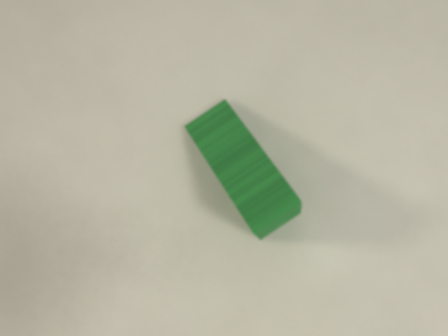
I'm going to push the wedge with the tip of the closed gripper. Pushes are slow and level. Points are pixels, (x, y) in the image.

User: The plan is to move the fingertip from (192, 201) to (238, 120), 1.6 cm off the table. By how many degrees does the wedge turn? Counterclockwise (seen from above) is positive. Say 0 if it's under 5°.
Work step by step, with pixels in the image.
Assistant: In the image, it goes mostly up.
The center of mass is at (251, 181).
The push's line passes left of the center of mass.
Pushing up, left of the center of mass, turns it clockwise.
Answer: -39
